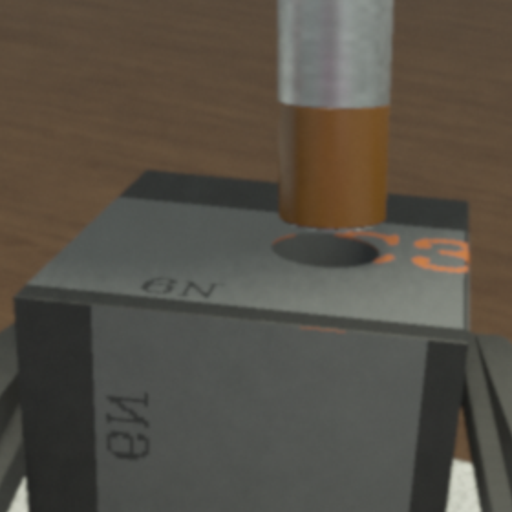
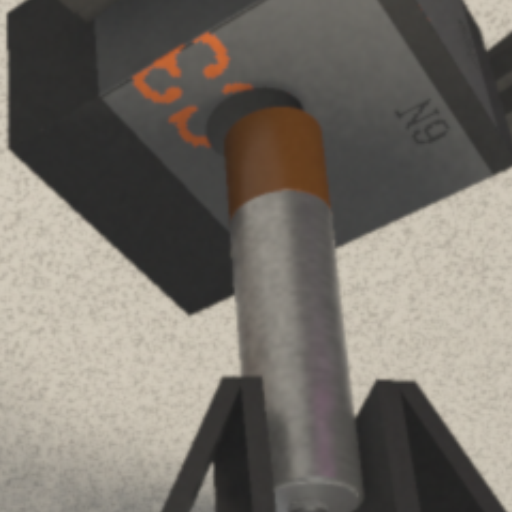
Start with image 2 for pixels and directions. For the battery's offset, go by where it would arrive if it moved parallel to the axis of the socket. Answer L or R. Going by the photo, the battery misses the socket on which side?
R

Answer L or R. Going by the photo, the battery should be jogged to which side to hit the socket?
L

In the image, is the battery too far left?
No

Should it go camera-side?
No.

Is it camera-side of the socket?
Yes.

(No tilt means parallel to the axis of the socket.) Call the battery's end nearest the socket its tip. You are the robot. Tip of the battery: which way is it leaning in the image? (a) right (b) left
a

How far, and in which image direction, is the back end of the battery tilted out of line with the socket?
3° to the left

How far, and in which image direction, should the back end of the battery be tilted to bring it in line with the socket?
3° to the right

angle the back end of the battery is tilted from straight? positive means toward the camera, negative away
-5°

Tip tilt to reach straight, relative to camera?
5° away from the camera.
